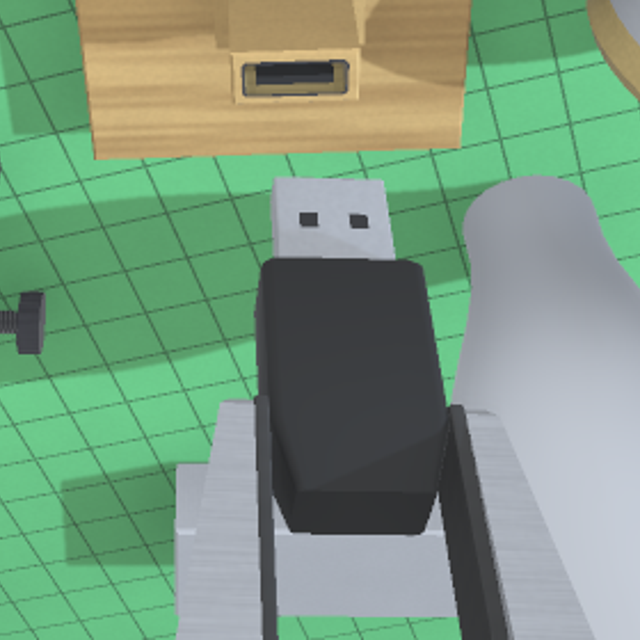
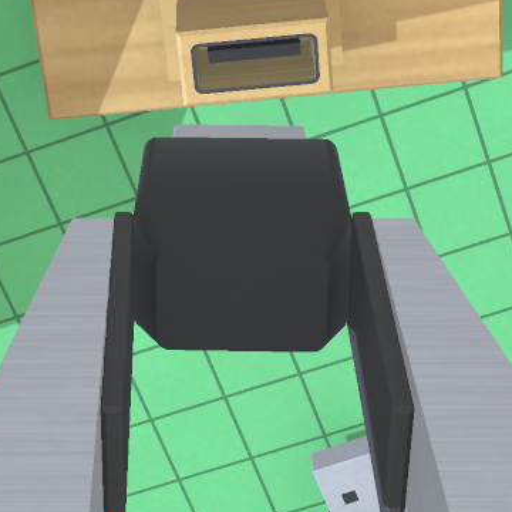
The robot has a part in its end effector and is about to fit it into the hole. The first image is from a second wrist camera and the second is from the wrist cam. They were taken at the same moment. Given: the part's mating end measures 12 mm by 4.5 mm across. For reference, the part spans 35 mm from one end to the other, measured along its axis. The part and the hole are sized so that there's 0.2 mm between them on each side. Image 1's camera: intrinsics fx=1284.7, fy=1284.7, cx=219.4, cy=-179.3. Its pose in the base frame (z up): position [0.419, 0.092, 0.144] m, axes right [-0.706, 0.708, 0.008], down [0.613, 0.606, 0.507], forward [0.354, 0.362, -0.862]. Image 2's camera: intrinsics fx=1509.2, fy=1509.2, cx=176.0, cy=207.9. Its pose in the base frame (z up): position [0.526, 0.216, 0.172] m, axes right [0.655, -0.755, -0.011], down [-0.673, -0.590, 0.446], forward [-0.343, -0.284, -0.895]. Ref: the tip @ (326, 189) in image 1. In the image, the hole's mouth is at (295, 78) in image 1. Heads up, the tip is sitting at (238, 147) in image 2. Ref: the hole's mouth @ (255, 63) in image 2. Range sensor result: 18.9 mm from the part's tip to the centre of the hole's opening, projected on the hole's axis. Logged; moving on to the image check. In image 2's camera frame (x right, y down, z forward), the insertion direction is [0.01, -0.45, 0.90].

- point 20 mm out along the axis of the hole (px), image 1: (306, 203)
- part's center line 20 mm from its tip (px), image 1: (344, 359)
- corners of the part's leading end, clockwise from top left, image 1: (273, 175), (383, 178), (377, 204), (269, 201)
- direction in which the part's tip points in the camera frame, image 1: [-0.02, -0.59, 0.81]
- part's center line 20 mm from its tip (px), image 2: (240, 227)
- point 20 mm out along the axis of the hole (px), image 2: (263, 142)
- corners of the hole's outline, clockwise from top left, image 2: (193, 47), (313, 36), (316, 79), (198, 90)
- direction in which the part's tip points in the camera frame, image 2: [0.03, -0.36, 0.93]
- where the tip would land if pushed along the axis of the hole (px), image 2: (234, 73)
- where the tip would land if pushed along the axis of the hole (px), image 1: (314, 73)
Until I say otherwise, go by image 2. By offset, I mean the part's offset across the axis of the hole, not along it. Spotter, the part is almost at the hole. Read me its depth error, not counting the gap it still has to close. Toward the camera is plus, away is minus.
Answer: -1 mm
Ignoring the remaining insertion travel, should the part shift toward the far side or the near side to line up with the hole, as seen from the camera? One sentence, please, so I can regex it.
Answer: It should shift toward the near side.
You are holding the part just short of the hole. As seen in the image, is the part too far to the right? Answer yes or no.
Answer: No
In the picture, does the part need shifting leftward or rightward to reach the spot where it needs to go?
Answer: It needs shifting rightward.
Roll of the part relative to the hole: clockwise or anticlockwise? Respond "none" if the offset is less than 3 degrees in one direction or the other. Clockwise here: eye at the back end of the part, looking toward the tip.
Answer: clockwise
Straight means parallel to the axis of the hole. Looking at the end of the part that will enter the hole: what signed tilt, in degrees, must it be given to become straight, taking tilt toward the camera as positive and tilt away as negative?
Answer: 5°
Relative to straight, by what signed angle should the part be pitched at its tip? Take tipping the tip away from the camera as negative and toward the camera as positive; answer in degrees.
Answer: +5°
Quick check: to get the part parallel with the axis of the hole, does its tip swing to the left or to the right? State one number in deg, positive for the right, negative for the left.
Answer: -1
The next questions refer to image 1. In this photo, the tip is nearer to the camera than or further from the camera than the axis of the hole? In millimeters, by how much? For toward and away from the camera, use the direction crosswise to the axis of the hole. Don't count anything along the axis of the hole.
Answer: nearer, 1 mm
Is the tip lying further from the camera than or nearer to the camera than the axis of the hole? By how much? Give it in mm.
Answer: nearer, 1 mm
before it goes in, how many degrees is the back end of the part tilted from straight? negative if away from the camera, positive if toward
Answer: -6°
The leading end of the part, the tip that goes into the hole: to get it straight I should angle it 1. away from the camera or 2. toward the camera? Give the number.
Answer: 1
